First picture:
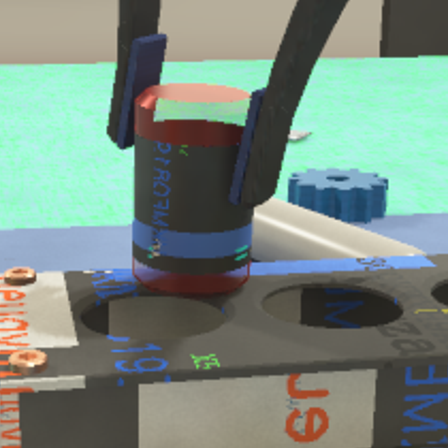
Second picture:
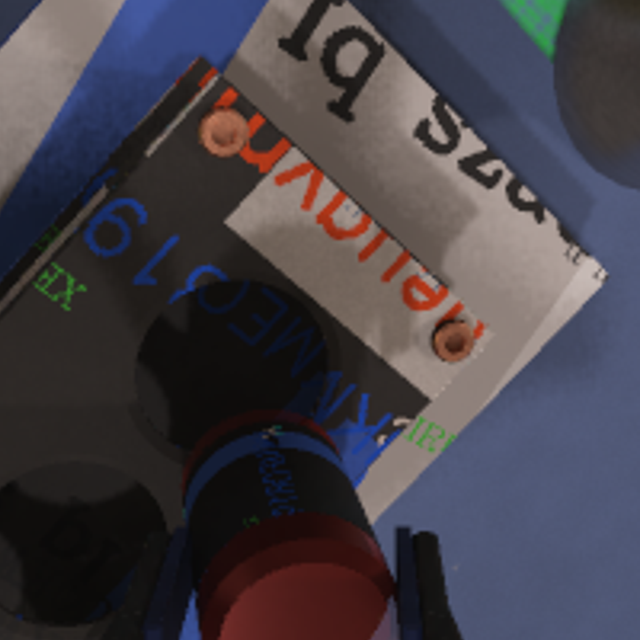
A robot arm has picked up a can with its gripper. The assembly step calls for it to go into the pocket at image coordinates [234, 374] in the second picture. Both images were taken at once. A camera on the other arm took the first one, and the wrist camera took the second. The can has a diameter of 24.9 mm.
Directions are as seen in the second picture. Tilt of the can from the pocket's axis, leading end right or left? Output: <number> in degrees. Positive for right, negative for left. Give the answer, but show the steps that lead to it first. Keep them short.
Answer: Leading end at (261, 476)
30 mm back along its center line: (292, 588)
If it were straight, that would be at (302, 588)
The difference has a component of 9.4 px left
At about 7.84 px/mm, that's 9.4 / 7.84 = 1.2 mm
Its back end leans asin(1.2 / 30) = 2° that way, so its leading end points right
Final answer: 2
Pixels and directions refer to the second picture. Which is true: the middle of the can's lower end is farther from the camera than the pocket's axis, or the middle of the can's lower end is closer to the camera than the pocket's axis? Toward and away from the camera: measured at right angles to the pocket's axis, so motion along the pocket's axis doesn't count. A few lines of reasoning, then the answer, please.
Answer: The second picture: leading end at (261, 476), pocket at (234, 374)
The first picture: leading end at (190, 281), pocket at (153, 309)
Let g be the gap along the axis, d the offset away from the second picture's camera, and s the offset to the right in the second picture
s ≈ -1.6 mm
In the second picture it looks 16.2 mm out along the axis: 0.42 g + 0.91 d + 0.01 s = 16.2
In the first picture it looks 5.9 mm out along the axis: 0.94 g + 0.32 d + 0.12 s = 5.9
Solving: g = 0.5 mm, d = 17.6 mm
Final answer: farther
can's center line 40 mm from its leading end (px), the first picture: (198, 93)
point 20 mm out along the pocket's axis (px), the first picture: (153, 212)
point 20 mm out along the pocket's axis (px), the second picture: (258, 434)
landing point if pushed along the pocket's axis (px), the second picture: (261, 475)
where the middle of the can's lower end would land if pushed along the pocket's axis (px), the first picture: (190, 284)
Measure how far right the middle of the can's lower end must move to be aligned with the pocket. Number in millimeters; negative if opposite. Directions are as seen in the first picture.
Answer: -7.5
